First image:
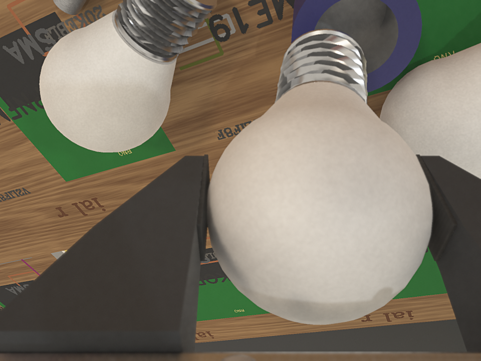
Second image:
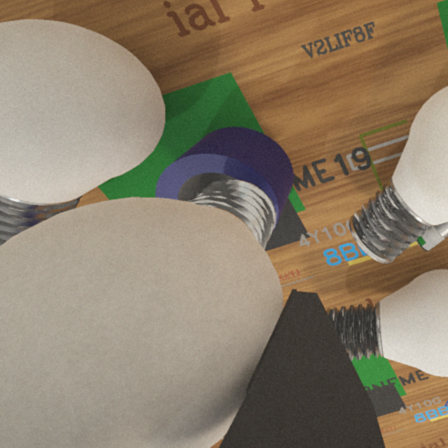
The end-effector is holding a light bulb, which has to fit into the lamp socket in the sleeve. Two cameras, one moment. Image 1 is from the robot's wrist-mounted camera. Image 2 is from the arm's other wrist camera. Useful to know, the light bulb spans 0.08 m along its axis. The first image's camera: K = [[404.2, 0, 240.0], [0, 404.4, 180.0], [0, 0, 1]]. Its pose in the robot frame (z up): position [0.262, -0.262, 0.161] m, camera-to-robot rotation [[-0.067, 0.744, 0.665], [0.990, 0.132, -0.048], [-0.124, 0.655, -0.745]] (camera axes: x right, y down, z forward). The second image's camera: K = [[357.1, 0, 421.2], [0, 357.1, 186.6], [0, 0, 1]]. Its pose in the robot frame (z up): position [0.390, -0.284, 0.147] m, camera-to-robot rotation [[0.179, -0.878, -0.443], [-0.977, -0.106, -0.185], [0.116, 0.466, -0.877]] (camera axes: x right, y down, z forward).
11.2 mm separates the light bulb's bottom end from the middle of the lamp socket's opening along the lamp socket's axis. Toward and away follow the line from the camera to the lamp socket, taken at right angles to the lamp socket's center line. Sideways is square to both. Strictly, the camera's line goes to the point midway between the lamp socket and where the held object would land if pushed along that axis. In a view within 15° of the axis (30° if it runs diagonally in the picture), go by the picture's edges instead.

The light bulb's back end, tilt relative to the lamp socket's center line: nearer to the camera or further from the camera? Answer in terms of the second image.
nearer
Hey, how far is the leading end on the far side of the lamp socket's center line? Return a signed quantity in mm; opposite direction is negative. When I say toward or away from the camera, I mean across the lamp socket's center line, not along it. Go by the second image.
-8.7
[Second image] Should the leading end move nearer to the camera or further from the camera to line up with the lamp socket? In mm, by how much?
8.7 mm further
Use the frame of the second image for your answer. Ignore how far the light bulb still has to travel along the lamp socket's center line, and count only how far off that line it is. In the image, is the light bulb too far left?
No
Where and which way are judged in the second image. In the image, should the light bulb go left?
Yes
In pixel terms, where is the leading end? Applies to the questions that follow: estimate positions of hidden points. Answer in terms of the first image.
(323, 64)
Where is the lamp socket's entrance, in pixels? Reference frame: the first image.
(354, 39)
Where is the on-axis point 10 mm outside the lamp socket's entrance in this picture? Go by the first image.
(357, 52)
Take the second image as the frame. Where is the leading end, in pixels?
(236, 214)
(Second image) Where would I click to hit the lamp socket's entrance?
(219, 206)
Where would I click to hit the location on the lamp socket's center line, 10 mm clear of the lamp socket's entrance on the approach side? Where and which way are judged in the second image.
(207, 221)
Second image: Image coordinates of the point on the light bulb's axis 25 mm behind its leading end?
(207, 250)
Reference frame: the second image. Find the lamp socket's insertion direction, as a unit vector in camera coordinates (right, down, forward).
[-0.12, -0.47, 0.88]
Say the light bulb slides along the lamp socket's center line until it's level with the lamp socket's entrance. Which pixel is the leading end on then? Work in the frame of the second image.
(247, 198)
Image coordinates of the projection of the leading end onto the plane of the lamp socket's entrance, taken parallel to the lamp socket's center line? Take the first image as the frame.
(322, 49)
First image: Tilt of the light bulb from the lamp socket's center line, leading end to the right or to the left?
right
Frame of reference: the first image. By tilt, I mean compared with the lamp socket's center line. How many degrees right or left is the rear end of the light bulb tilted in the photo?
5° left.
